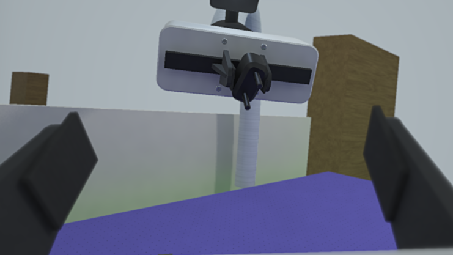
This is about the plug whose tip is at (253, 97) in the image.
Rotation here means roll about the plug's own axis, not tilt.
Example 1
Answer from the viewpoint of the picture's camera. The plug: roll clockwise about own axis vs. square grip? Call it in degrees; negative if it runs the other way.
16
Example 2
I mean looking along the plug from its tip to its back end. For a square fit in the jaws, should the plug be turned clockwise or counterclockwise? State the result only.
Counterclockwise
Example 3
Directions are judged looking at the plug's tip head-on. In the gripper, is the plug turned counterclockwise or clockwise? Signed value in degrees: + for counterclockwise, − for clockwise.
-16
